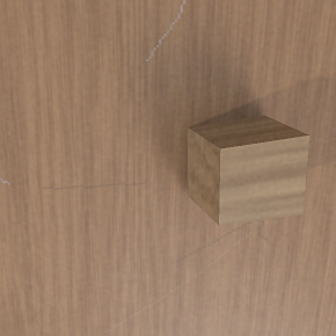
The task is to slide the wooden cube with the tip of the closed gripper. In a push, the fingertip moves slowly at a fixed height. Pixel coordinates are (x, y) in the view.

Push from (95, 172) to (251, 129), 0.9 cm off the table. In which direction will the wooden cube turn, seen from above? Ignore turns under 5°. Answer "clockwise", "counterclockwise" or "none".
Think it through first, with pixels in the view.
In the view, it goes mostly right.
The center of mass is at (242, 168). Projected to the push's height, it's at (238, 166).
The push's line passes above the center of mass.
Pushing right, above the center of mass, turns it clockwise.
Answer: clockwise
